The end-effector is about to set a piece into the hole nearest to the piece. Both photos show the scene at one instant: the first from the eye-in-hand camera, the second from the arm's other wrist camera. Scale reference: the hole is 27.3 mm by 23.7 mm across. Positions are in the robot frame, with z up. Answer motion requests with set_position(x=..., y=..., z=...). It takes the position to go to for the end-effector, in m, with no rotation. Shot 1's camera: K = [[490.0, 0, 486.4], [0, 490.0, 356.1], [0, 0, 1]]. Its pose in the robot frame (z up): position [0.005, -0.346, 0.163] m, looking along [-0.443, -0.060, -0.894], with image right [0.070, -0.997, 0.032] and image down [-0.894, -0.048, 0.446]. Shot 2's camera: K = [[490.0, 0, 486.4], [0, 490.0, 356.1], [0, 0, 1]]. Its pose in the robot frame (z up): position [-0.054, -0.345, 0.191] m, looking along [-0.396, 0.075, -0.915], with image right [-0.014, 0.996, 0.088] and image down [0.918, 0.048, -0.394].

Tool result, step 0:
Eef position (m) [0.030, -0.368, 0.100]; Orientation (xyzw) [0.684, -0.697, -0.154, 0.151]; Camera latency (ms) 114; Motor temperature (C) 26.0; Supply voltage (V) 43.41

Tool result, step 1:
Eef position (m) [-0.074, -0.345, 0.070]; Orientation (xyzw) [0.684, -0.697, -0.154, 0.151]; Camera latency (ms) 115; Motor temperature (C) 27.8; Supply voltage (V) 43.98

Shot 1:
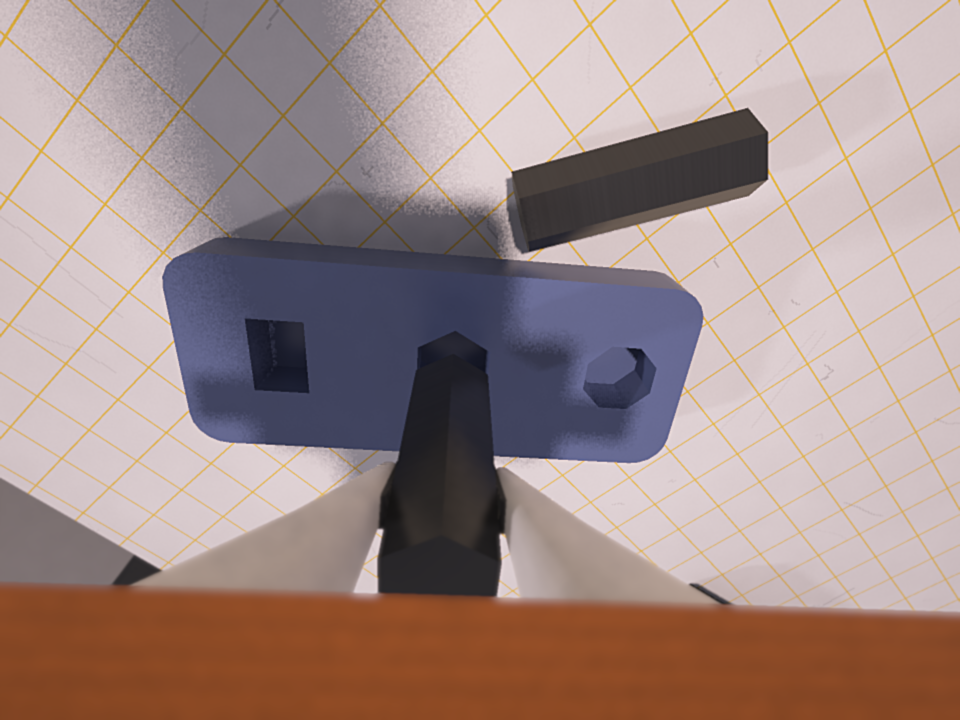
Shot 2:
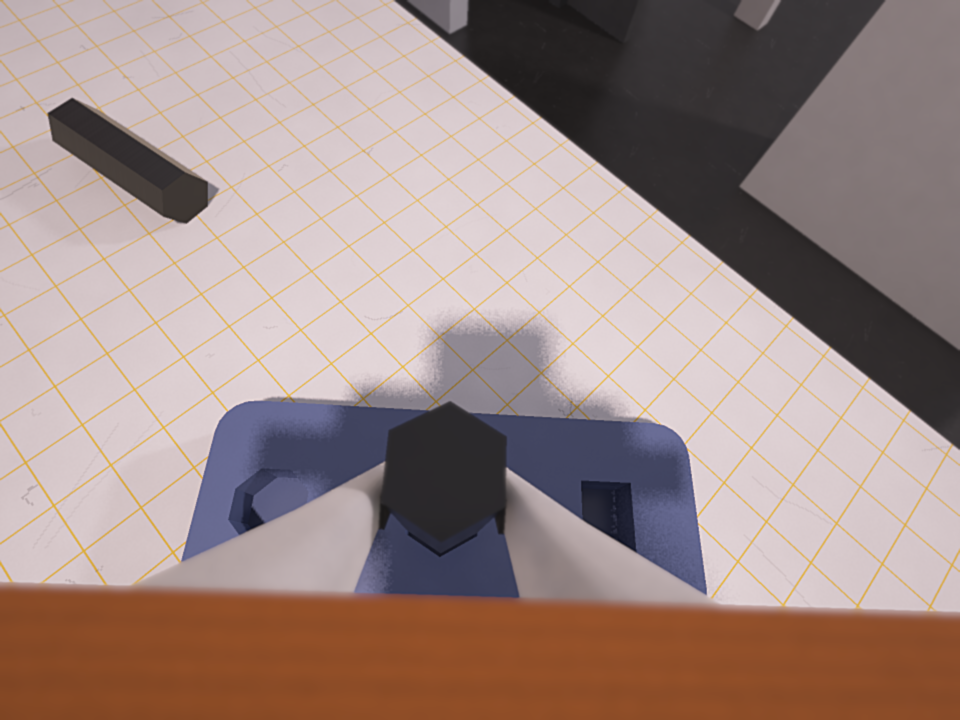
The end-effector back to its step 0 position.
set_position(x=0.030, y=-0.368, z=0.100)

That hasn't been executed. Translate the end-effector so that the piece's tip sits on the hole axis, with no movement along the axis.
set_position(x=-0.074, y=-0.345, z=0.070)

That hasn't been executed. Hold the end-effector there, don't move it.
set_position(x=-0.074, y=-0.345, z=0.070)
